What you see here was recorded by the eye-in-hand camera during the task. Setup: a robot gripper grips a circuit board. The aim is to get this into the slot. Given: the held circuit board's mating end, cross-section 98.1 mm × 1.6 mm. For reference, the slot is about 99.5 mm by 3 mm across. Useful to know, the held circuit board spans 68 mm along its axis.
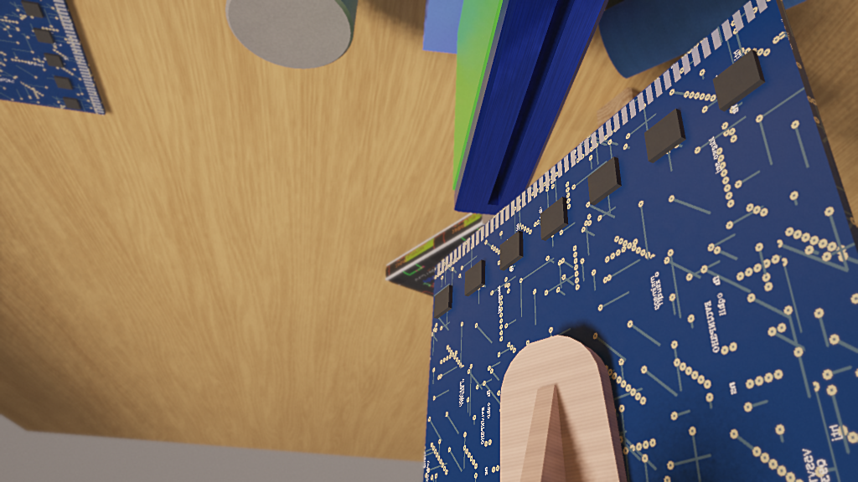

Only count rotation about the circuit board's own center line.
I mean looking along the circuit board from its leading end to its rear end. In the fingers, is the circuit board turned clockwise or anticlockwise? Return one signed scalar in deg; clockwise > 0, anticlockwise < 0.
21
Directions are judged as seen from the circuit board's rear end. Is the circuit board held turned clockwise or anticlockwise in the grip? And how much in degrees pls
anticlockwise, 21°
